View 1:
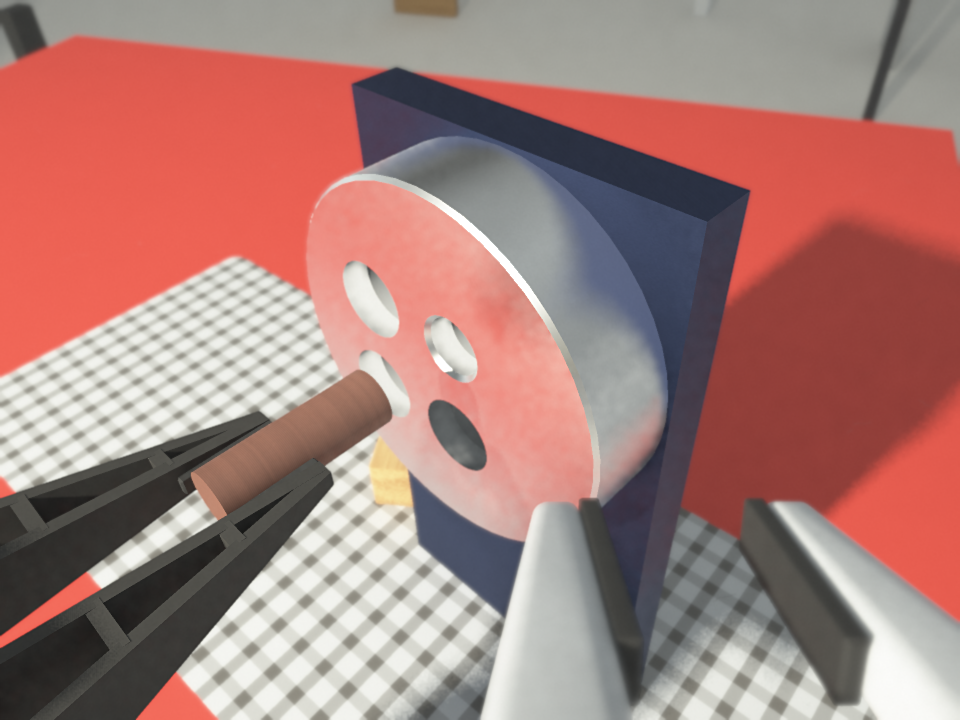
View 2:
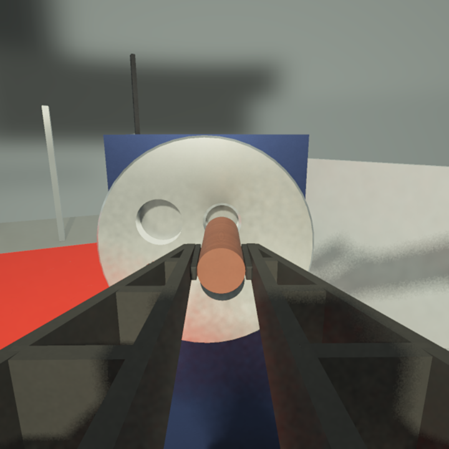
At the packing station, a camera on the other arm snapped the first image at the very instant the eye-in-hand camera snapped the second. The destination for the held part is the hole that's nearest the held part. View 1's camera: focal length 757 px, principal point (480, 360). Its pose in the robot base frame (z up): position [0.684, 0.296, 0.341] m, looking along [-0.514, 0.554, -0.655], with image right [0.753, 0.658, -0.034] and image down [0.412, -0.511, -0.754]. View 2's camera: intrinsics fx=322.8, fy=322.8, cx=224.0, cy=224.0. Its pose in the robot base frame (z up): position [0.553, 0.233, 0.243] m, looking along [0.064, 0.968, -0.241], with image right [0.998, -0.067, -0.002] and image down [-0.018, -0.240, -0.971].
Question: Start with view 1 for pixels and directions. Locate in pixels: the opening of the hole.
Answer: (449, 349)
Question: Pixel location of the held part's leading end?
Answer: (372, 396)
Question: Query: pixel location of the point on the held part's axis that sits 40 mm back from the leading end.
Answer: (242, 481)
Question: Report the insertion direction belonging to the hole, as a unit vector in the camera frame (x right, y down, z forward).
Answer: [0.70, -0.49, 0.52]
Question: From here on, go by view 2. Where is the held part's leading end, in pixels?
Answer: (221, 233)
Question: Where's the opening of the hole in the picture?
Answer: (222, 222)
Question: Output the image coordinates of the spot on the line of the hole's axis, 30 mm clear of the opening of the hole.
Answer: (222, 236)
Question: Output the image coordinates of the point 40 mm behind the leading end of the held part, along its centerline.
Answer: (221, 262)
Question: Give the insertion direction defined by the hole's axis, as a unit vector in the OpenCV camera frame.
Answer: [-0.01, -0.24, 0.97]
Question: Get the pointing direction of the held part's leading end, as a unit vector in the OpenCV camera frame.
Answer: [0.00, -0.24, 0.97]
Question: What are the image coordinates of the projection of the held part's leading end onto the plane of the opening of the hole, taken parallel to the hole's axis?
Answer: (221, 220)
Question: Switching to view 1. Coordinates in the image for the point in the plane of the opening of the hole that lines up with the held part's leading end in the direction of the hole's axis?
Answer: (448, 345)
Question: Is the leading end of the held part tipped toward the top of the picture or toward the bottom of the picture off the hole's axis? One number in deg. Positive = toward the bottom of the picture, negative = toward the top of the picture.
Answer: 0
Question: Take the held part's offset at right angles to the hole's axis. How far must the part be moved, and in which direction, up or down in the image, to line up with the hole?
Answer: 1 mm down
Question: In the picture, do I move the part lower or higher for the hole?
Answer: Move it lower in the picture.
